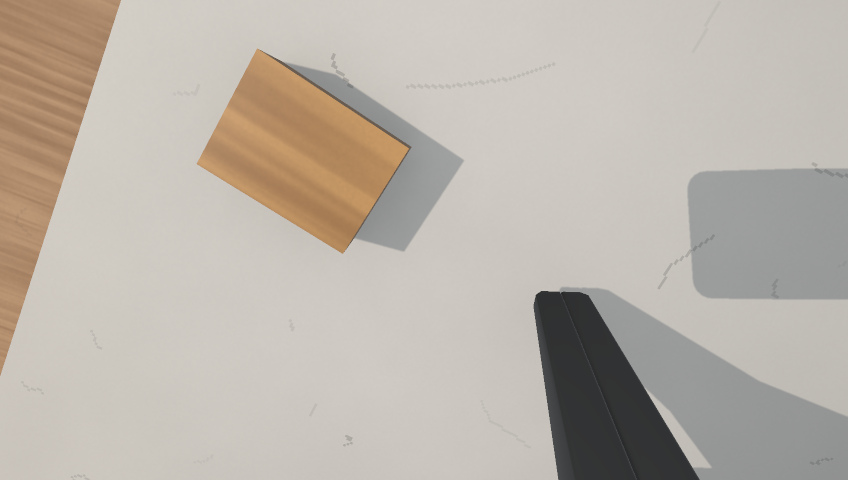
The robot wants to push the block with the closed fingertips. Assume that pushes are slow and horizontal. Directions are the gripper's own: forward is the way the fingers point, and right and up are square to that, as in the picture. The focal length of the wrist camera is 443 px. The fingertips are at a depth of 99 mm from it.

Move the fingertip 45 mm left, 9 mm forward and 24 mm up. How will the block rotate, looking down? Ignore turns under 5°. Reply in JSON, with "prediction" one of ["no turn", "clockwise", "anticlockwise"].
{"prediction": "no turn"}
